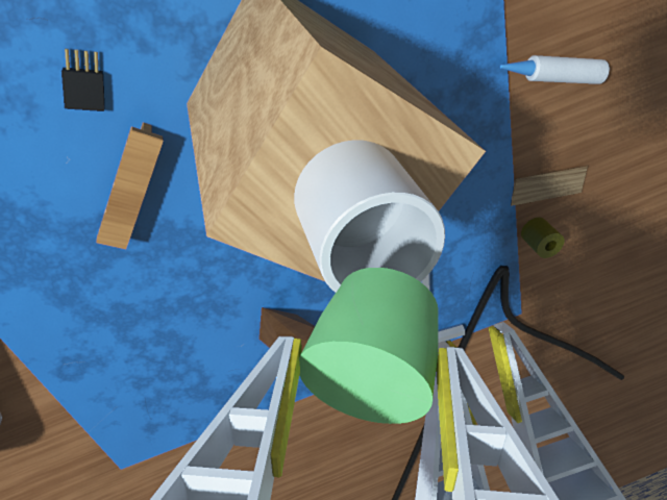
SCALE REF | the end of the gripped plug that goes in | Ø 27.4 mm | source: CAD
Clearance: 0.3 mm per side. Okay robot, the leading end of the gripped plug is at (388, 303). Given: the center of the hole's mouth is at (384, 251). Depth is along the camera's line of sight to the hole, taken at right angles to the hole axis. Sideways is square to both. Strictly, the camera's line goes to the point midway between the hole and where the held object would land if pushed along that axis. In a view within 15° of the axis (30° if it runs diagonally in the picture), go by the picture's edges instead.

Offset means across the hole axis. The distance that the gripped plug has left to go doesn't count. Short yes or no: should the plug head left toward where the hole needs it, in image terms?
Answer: No

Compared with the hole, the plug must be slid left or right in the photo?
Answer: Right

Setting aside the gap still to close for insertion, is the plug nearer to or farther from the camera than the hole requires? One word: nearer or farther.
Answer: farther

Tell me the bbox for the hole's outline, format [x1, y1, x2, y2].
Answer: [330, 202, 436, 295]

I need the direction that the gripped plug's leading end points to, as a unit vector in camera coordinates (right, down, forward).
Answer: [0.29, -0.68, 0.67]

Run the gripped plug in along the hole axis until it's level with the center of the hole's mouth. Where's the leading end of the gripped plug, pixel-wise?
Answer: (371, 271)

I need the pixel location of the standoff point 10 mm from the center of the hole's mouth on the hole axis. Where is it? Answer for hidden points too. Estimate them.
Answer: (398, 275)

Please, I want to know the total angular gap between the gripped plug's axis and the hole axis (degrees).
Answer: 33°
